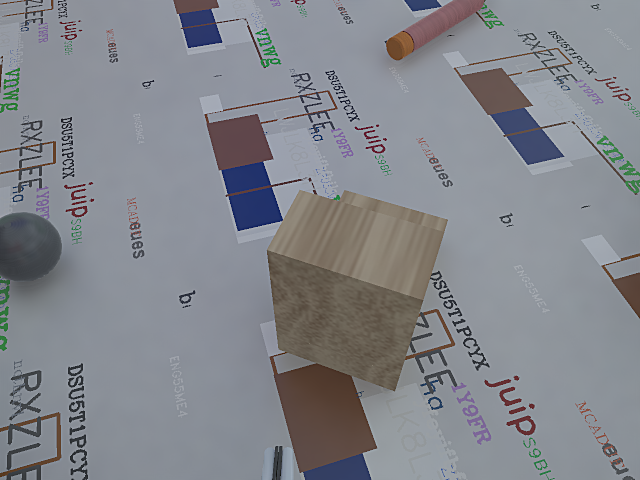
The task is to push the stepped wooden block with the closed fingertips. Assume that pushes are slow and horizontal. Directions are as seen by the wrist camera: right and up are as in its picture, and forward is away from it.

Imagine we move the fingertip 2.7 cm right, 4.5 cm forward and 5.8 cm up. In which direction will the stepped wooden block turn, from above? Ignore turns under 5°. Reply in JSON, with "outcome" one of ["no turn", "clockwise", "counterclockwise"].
{"outcome": "no turn"}
